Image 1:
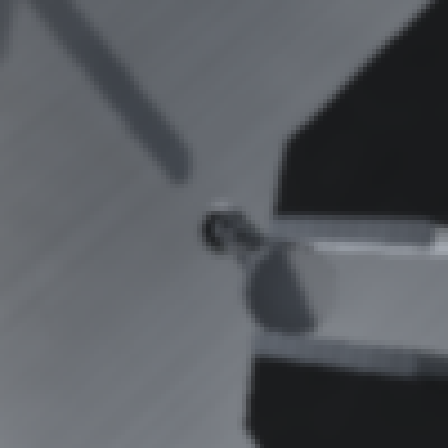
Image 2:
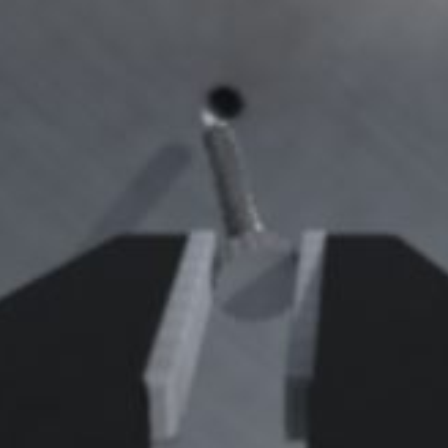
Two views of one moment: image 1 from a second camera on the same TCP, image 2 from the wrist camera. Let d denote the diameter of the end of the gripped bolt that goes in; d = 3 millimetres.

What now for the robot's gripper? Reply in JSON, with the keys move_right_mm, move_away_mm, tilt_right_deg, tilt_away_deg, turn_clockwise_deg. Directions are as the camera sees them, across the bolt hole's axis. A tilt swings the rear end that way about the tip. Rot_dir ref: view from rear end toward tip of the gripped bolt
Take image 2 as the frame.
{"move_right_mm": -0.4, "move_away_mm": -1.4, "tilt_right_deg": -17, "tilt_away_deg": -7, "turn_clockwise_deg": 0}
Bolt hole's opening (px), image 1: (223, 228)
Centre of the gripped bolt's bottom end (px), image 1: (230, 225)
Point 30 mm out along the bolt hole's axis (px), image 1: (402, 234)
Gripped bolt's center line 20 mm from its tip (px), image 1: (283, 283)
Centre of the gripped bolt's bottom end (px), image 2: (217, 135)
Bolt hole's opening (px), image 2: (223, 106)
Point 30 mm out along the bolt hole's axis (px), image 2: (179, 232)
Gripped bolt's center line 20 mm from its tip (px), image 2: (253, 264)
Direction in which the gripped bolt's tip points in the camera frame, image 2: [-0.24, -0.47, 0.85]
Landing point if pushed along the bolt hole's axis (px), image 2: (222, 120)
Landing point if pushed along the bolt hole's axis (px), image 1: (208, 225)
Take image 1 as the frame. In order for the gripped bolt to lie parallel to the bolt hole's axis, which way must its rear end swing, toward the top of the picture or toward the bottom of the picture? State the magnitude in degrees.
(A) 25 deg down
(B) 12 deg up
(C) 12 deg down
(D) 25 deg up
B
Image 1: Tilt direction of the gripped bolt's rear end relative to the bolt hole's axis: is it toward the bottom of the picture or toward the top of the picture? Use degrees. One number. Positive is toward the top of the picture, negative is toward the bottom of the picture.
-12
